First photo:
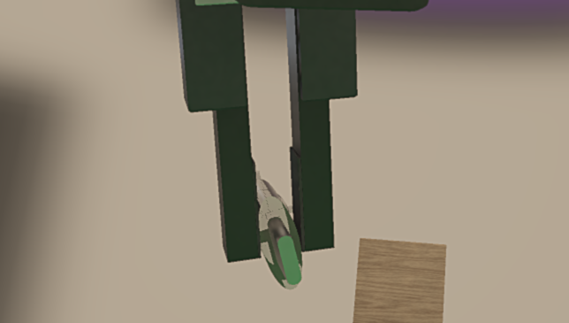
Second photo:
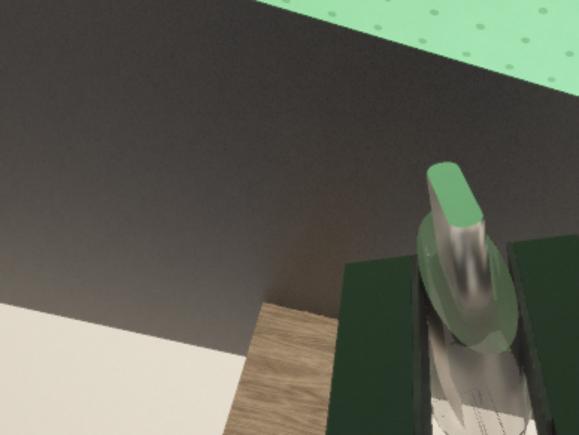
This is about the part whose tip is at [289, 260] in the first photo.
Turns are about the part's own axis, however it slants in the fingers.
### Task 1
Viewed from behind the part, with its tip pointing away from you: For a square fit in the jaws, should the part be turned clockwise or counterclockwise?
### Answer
Counterclockwise
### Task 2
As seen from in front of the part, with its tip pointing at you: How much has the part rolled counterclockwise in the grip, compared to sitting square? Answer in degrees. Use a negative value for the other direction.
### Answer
11
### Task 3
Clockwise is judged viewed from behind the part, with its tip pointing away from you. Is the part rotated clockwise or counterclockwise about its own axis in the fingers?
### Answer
Clockwise
